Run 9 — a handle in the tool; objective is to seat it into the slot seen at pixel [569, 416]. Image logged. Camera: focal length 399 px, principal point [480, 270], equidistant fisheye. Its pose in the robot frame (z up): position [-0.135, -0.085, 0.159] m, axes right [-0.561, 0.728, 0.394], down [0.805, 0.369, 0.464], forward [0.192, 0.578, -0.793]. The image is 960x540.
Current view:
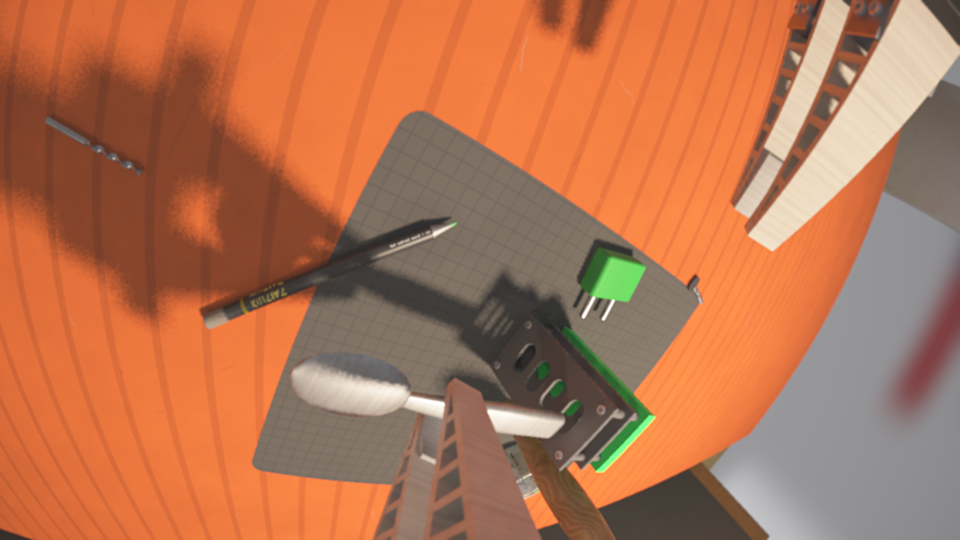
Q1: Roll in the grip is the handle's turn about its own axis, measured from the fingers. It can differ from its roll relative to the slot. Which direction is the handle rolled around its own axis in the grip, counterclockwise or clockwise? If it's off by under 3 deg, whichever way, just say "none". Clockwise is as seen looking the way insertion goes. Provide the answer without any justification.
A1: counterclockwise
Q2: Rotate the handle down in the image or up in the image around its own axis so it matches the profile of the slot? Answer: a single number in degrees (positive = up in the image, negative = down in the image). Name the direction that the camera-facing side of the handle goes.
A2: 2
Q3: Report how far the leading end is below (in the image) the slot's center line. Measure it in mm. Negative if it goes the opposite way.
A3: 5.2
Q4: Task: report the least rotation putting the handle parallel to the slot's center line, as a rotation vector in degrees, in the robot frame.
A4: [1, 0, 0]
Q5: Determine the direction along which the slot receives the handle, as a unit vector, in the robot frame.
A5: [0.00, 1.00, 0.00]
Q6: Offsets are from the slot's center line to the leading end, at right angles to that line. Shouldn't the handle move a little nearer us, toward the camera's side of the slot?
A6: Yes
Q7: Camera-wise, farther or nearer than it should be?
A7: Farther
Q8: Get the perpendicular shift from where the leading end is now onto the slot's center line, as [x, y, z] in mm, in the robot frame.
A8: [-6.7, 0.0, 0.3]
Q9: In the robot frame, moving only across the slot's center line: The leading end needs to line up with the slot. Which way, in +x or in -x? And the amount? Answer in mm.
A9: -x, 6.7 mm
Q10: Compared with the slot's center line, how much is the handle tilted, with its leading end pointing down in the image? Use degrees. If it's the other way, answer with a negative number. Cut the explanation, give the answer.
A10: -1
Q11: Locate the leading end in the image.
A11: [558, 425]
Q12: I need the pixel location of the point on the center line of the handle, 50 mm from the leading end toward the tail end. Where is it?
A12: [484, 414]
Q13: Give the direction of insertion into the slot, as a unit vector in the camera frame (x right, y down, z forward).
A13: [0.73, 0.37, 0.58]
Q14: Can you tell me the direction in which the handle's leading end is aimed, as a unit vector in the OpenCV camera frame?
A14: [0.73, 0.36, 0.58]
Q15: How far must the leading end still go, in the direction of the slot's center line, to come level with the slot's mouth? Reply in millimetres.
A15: 1.7 mm
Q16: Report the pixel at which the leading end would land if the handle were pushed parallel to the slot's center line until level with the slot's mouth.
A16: [560, 426]
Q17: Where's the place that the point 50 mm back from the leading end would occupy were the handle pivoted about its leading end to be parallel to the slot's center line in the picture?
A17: [484, 413]
